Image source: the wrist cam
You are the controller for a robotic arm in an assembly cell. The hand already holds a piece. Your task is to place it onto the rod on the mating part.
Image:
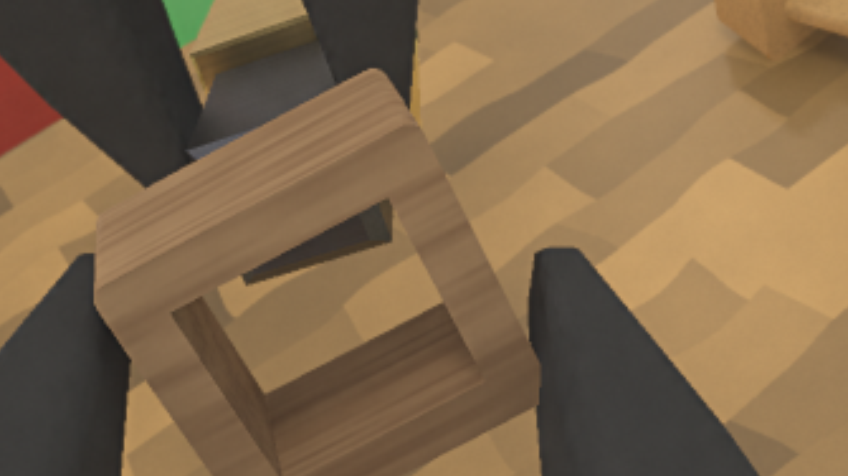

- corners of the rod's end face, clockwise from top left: (207, 168), (326, 130), (369, 239), (253, 275)
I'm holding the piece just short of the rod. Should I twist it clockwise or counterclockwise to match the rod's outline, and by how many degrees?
Clockwise, 7 degrees.
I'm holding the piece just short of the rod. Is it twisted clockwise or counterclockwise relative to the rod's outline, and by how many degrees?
Counterclockwise, 7 degrees.
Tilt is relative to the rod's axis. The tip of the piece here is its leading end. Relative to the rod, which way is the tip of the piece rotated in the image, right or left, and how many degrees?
Left, 11 degrees
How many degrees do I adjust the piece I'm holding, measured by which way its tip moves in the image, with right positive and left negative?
11°
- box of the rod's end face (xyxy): [207, 130, 369, 275]
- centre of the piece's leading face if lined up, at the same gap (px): (269, 313)
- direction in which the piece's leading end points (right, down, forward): [-0.18, -0.41, 0.90]
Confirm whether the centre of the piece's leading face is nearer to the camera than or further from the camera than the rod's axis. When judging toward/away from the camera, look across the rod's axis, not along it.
nearer
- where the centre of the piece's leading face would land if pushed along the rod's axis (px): (322, 165)
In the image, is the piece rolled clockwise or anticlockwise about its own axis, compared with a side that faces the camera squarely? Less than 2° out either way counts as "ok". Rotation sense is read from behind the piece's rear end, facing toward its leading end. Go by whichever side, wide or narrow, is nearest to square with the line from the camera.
anticlockwise
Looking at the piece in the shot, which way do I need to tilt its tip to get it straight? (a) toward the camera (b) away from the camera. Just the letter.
a
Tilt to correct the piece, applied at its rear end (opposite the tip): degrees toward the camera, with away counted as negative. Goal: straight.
-4°
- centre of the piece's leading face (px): (308, 268)
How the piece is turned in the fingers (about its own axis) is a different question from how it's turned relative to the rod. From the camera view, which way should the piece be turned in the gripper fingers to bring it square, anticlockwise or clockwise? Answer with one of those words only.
clockwise
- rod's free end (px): (289, 204)
